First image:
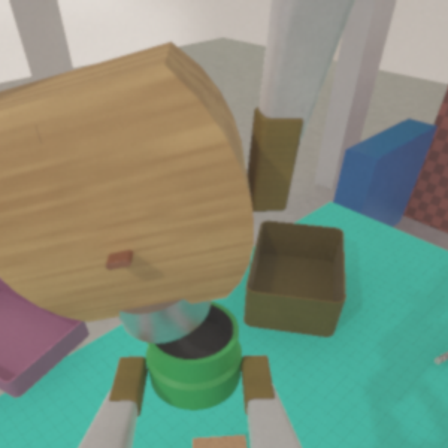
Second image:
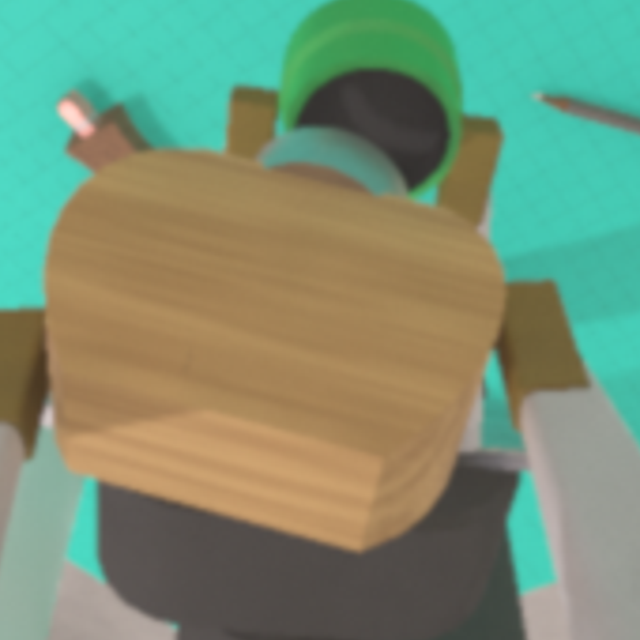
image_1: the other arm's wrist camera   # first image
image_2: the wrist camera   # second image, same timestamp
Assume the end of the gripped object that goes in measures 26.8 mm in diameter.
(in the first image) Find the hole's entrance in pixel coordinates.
(192, 328)
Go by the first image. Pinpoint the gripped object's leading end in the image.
(167, 311)
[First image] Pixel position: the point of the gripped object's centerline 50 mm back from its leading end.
(89, 127)
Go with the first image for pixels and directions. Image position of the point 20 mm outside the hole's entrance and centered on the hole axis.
(189, 278)
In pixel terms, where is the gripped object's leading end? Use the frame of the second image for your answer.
(329, 195)
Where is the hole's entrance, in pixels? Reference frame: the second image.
(372, 137)
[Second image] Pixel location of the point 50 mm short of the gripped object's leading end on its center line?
(236, 415)
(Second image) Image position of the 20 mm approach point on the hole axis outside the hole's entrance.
(374, 206)
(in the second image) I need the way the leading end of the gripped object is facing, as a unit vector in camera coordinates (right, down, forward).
[0.21, -0.59, 0.78]
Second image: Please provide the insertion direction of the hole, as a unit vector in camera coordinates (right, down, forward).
[0.00, -0.63, 0.78]
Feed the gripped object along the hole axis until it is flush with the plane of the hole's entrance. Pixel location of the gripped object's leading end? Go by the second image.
(330, 155)
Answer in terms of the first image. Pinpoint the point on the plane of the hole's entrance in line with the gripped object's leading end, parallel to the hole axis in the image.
(171, 339)
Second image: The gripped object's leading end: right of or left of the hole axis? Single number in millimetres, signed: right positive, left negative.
-7
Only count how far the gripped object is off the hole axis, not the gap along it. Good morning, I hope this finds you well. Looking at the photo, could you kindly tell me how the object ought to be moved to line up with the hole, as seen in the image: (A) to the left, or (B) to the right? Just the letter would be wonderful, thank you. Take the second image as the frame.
B
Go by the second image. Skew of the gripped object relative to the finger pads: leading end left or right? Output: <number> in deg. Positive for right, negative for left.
16
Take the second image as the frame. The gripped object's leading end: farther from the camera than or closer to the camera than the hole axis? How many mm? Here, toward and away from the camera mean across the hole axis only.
farther, 4 mm
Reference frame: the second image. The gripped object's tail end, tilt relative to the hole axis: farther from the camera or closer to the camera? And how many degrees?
closer, 1 degree
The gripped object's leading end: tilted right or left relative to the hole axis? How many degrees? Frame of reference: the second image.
right, 12 degrees
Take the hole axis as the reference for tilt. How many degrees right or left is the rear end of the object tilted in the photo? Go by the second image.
12° left.
